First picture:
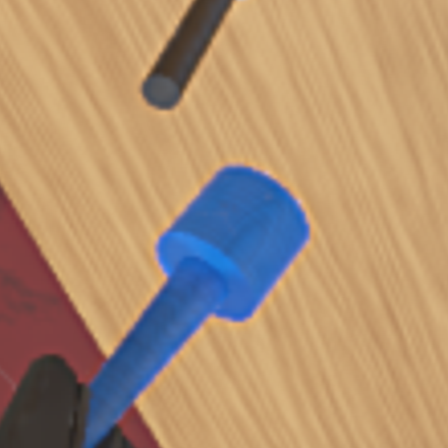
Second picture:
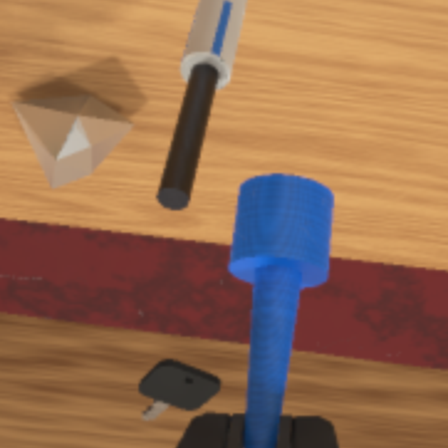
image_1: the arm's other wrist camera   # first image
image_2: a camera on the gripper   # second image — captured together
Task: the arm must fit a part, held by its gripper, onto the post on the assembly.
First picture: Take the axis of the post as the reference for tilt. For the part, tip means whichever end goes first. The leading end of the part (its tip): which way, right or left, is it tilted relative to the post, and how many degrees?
Right, 14°

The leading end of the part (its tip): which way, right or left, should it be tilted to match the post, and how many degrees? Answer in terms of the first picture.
Left, 14°

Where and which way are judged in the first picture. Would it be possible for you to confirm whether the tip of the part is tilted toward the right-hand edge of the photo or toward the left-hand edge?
It is tilted toward the right-hand edge.

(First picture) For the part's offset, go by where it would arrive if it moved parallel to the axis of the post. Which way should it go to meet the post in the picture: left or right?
Left

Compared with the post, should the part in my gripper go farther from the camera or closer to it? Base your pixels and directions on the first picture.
It should go closer to the camera.

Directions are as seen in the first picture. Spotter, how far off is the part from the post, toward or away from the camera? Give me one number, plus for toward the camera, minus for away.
-9 mm

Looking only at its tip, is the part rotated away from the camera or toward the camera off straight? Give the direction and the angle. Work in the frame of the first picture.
Toward the camera, 15°
